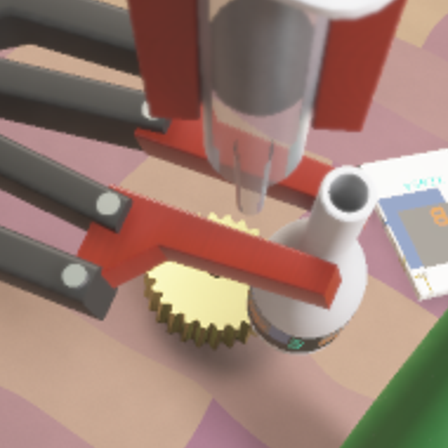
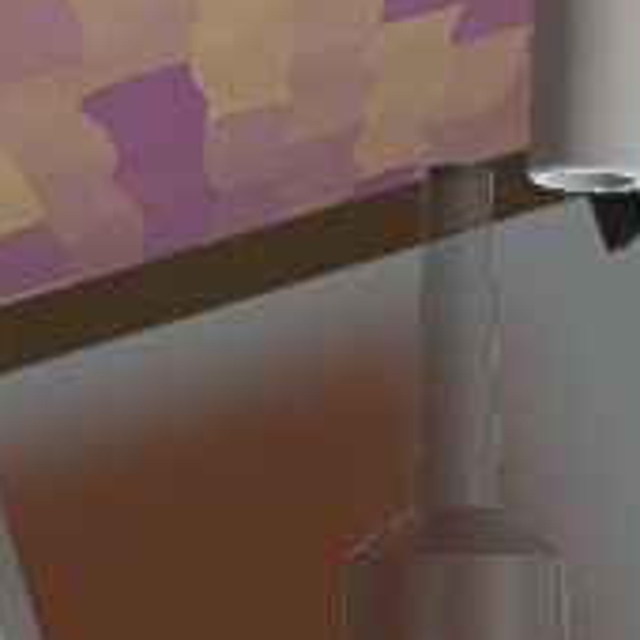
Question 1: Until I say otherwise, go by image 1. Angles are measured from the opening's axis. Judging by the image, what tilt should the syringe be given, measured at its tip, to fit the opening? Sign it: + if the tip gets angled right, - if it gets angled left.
-2°
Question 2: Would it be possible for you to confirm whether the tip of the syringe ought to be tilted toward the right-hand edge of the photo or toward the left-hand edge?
It ought to be tilted toward the left-hand edge.
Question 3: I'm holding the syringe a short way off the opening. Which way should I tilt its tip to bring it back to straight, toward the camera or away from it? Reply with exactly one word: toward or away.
away
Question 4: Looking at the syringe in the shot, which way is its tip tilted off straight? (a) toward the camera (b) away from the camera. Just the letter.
a
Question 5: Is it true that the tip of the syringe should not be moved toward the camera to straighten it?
Yes
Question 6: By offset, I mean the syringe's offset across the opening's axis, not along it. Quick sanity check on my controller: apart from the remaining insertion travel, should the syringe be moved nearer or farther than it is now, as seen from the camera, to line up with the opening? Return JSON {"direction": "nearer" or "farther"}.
{"direction": "farther"}
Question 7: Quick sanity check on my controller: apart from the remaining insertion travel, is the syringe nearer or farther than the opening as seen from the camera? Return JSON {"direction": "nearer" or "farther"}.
{"direction": "nearer"}
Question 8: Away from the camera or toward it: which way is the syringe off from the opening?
toward
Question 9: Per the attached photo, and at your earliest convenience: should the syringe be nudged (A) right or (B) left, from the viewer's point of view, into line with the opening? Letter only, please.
A
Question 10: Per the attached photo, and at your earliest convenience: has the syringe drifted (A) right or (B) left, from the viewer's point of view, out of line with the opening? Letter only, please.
B
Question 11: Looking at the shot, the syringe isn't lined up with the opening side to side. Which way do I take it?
Right
